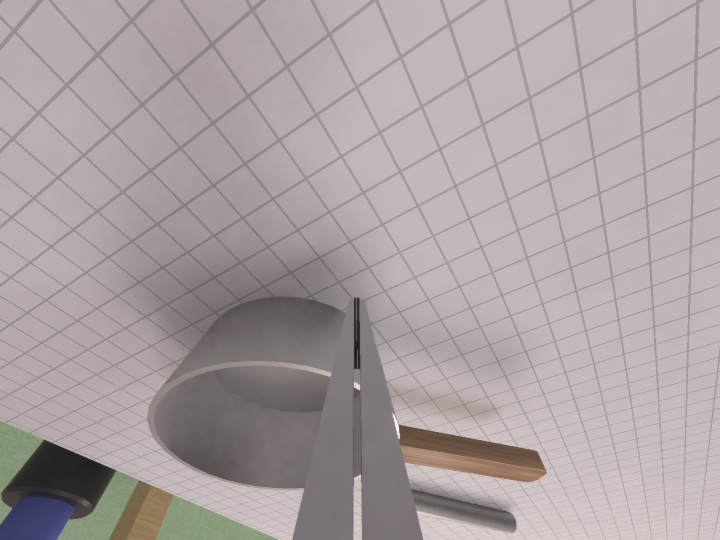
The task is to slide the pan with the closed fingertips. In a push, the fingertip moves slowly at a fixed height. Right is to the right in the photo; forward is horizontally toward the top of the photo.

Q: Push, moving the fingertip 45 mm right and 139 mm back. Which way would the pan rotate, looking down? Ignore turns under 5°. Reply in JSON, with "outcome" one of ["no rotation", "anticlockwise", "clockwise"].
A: {"outcome": "clockwise"}
